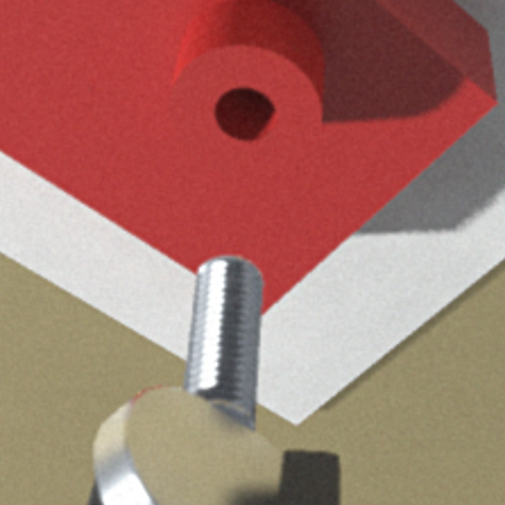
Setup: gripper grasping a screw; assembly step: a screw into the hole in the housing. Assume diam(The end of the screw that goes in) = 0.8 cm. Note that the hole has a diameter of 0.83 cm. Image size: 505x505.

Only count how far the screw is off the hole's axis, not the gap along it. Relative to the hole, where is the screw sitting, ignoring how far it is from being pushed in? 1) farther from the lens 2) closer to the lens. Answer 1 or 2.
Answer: 1

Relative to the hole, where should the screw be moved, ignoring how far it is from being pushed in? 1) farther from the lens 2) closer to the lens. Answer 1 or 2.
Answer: 2

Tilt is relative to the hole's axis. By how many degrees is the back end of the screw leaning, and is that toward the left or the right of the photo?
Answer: 2°, toward the right.

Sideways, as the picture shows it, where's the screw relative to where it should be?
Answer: Too far right
